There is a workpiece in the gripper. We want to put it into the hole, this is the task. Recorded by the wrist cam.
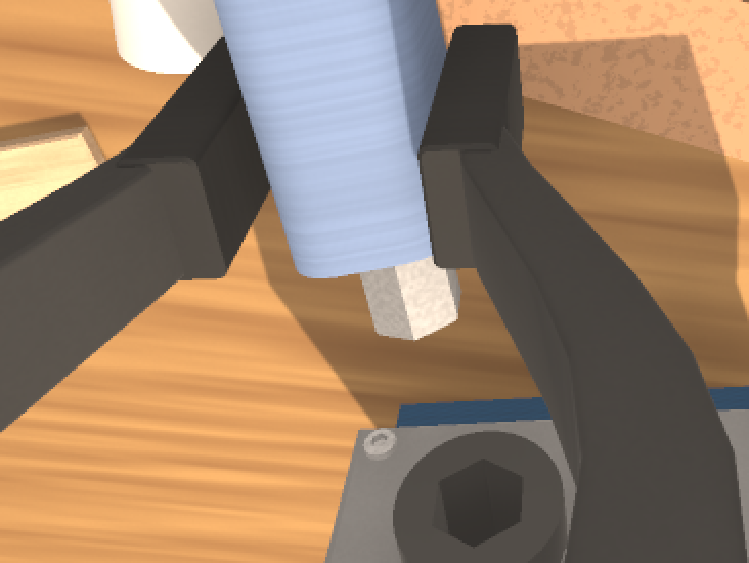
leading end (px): [420, 315]
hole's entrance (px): [478, 500]
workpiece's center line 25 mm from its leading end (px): [384, 177]
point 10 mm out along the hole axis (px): [471, 457]
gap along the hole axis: 22.9 mm
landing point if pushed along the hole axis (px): [439, 413]

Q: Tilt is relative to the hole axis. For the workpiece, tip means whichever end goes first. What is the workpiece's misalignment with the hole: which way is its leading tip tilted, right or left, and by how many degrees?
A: Right, 3.6 degrees

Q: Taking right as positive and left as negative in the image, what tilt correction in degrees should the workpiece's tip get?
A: -3.6°

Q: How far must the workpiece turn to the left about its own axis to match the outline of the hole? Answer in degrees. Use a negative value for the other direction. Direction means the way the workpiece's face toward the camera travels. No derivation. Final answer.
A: 3.7

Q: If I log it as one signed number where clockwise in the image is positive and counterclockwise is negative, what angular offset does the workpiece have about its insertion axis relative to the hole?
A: -3.7°

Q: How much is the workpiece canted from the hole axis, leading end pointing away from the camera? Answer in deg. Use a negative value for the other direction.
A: -11.6

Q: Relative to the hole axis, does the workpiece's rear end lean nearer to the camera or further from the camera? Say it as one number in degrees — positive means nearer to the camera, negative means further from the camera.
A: -11.6

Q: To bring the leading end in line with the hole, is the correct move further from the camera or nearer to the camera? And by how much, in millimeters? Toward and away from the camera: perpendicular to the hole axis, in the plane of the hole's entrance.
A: nearer, 19.4 mm

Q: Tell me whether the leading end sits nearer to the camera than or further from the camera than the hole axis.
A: further
